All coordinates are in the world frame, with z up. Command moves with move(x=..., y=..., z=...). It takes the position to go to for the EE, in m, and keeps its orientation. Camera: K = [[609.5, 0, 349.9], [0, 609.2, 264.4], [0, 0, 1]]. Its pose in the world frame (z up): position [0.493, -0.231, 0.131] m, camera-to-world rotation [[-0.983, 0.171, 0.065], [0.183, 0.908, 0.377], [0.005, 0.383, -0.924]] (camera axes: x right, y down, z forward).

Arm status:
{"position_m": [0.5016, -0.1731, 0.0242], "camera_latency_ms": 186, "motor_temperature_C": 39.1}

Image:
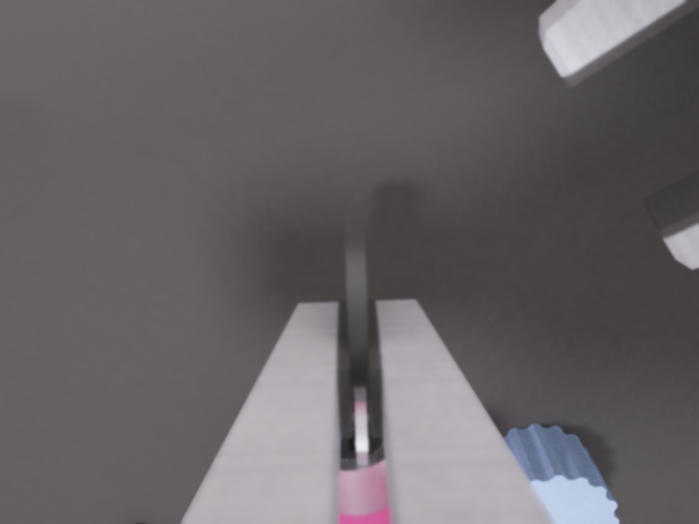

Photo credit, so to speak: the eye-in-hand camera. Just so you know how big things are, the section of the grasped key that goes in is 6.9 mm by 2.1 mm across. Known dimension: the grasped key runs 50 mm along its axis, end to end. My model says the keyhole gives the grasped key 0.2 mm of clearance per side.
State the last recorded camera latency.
186 ms

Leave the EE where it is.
move(x=0.5016, y=-0.1731, z=0.0242)

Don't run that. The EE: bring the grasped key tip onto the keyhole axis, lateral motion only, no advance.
move(x=0.5033, y=-0.1732, z=0.0166)
